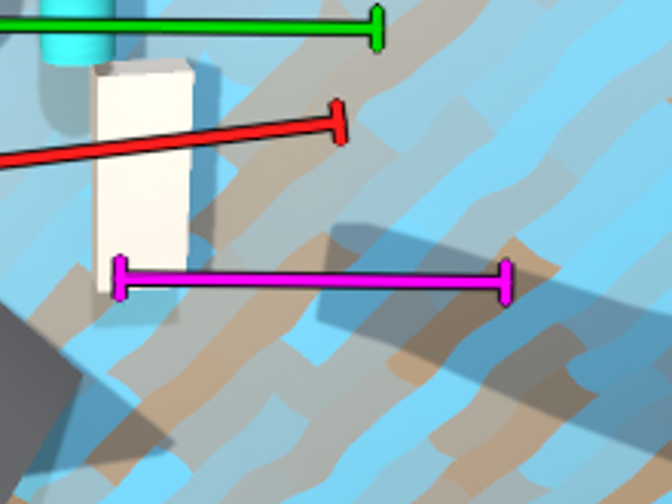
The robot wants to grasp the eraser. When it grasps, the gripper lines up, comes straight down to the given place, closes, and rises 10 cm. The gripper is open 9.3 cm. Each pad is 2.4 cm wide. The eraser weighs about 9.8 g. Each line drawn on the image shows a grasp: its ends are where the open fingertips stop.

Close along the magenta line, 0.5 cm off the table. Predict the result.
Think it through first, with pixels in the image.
Open fingertips: (120, 278) and (505, 282)
Way in: a finger hits the eraser at (97, 243).
Answer: A finger hits the eraser on the way in.
